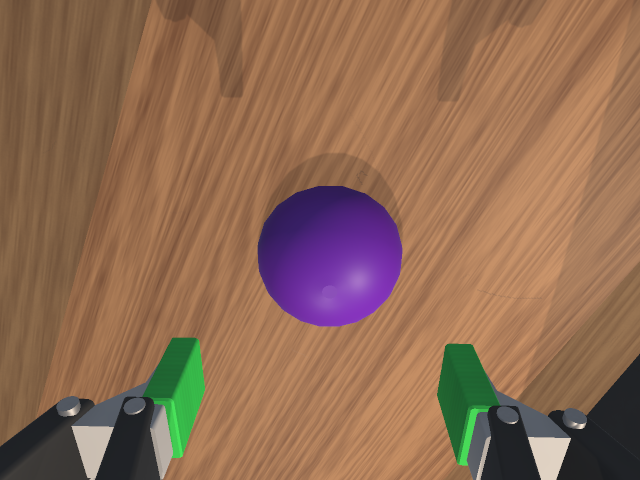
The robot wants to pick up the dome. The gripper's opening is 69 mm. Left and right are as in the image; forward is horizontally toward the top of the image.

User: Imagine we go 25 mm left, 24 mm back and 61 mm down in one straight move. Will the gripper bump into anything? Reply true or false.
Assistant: true
